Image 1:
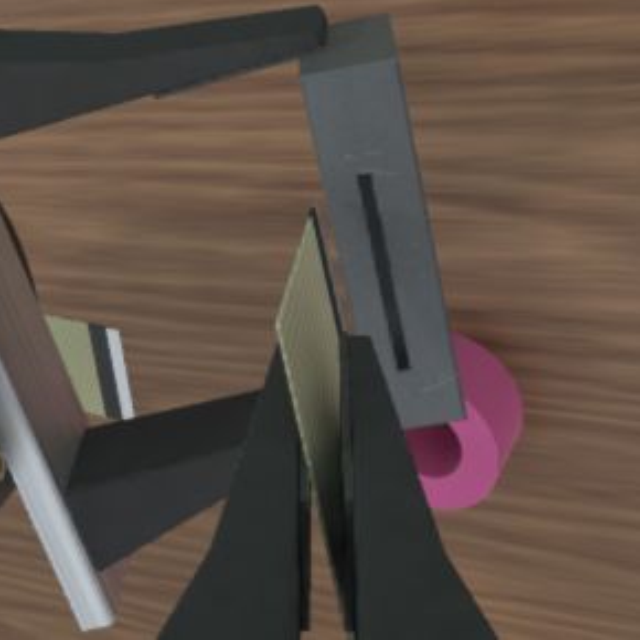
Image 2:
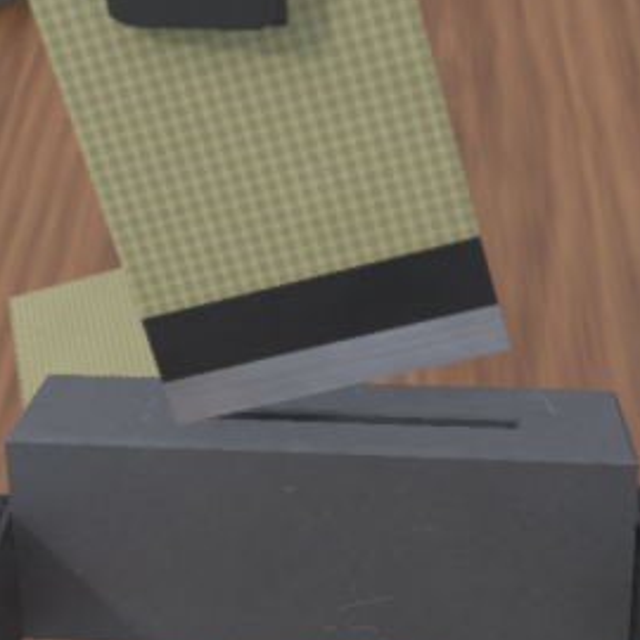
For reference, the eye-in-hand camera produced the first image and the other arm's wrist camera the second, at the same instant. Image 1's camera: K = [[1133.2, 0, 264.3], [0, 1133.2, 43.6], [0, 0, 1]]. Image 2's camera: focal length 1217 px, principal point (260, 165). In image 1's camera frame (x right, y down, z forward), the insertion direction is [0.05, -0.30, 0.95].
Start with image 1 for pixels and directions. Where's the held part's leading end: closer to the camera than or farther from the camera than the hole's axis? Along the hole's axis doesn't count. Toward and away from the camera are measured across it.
farther
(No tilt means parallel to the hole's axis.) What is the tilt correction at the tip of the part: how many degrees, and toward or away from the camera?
15° toward the camera
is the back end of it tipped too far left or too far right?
left
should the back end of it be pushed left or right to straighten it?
right
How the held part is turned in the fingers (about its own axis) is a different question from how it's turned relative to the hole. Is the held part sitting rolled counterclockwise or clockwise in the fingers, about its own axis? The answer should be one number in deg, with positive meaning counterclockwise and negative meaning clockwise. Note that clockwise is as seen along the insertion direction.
12
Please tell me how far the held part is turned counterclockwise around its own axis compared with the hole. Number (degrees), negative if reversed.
1
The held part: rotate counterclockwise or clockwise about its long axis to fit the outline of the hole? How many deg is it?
clockwise, 1°
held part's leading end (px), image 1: (338, 308)
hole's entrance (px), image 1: (384, 276)
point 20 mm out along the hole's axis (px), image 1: (394, 361)
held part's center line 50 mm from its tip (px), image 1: (317, 473)
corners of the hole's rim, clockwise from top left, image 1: (357, 177), (370, 175), (410, 370), (398, 372)
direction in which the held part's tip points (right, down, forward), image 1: [0.10, -0.05, 0.99]
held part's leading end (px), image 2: (339, 386)
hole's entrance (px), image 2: (345, 416)
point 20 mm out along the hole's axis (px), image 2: (342, 204)
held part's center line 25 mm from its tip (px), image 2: (252, 104)
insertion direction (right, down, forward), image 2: [0.03, 0.96, 0.28]
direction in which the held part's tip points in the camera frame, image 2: [0.29, 0.93, 0.24]
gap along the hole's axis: 6 mm
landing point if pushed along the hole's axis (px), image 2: (340, 452)
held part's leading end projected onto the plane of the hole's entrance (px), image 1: (338, 284)
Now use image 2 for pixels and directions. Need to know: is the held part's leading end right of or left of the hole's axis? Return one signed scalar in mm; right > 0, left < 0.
0
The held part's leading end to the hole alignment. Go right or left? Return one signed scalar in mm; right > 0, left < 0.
0
